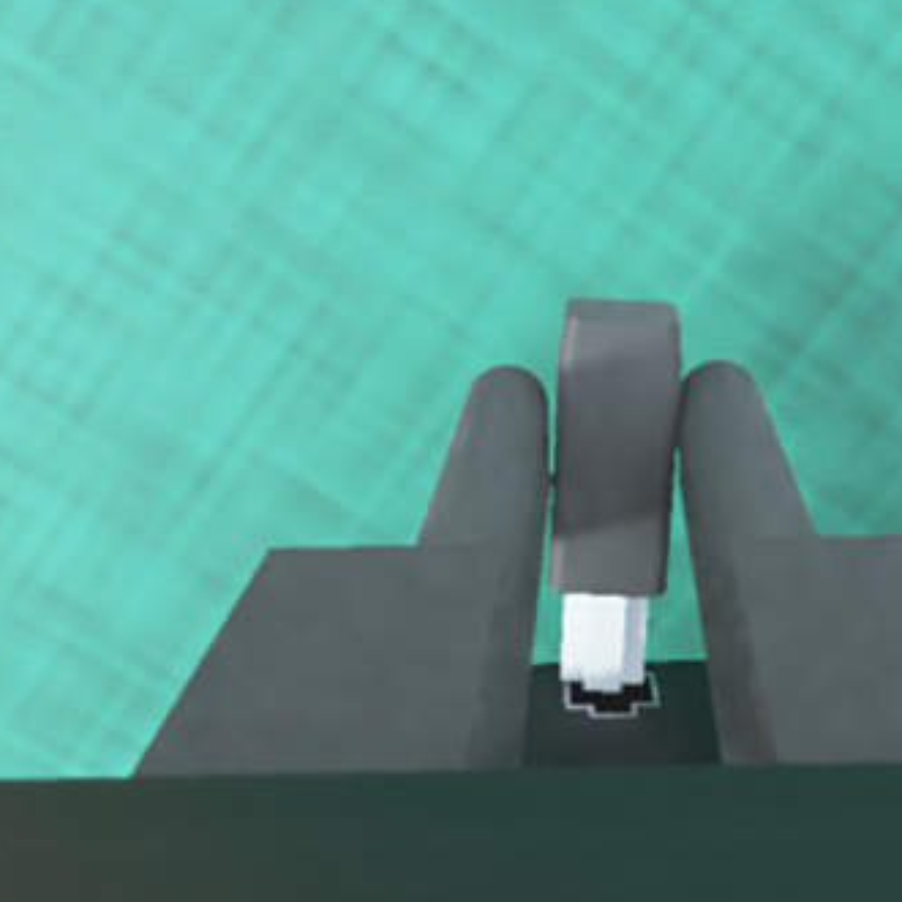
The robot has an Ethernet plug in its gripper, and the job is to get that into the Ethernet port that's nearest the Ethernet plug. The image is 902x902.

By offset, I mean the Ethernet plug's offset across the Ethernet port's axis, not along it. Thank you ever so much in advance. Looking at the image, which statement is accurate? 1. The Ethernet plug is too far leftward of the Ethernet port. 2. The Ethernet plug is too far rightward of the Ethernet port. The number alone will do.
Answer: 1
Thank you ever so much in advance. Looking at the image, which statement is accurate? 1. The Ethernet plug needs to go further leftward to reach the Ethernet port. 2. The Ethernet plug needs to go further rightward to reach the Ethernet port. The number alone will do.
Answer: 2
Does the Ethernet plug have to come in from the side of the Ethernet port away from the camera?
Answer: Yes
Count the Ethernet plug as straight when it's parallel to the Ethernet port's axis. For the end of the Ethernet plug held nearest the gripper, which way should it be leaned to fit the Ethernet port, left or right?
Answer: left
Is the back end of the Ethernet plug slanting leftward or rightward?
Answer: It slants rightward.
